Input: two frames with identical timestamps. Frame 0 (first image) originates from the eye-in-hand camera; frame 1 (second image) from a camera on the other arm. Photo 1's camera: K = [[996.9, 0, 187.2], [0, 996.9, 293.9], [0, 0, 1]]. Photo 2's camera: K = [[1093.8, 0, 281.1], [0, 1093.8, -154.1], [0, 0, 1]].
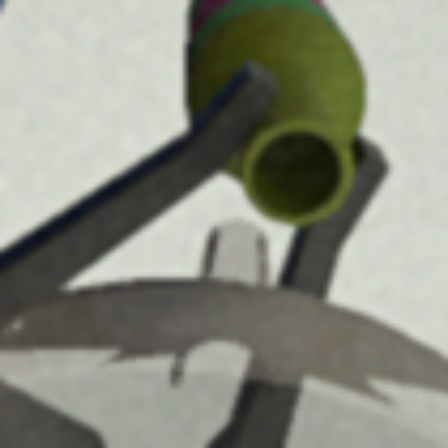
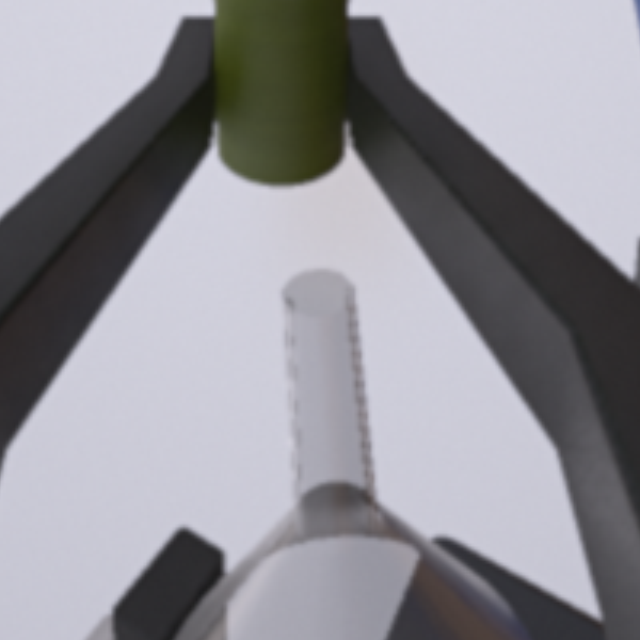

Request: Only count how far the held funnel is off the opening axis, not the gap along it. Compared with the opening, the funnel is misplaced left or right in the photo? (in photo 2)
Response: Right
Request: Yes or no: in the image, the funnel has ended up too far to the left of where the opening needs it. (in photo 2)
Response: No
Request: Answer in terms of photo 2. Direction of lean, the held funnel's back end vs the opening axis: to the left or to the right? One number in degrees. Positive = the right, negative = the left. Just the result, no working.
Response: 4.4
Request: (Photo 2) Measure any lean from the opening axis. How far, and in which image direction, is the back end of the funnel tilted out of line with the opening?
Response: 4.4° to the right
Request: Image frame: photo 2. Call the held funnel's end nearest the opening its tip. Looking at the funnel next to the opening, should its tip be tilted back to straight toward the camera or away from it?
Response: Its tip should be tilted back toward the camera.
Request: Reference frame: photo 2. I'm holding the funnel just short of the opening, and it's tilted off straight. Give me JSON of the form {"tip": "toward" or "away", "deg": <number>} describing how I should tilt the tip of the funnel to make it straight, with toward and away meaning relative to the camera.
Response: {"tip": "toward", "deg": 2.8}
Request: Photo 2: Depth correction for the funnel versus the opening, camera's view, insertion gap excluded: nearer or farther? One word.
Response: farther
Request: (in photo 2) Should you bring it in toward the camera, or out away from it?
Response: Out away from it
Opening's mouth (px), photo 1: [297, 174]
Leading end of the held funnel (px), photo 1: [236, 248]
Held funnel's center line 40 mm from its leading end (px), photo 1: [218, 407]
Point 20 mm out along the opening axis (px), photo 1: [312, 226]
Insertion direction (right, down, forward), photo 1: [0.00, -0.45, 0.90]
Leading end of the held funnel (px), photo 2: [318, 291]
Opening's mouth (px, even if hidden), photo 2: [281, 149]
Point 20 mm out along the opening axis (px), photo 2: [281, 277]
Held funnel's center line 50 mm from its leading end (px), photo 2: [342, 605]
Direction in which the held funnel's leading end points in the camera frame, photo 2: [-0.08, -0.96, -0.27]
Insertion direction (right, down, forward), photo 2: [0.00, -0.95, -0.32]
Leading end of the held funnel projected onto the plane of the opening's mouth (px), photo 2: [319, 198]
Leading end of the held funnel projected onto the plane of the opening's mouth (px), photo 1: [232, 211]
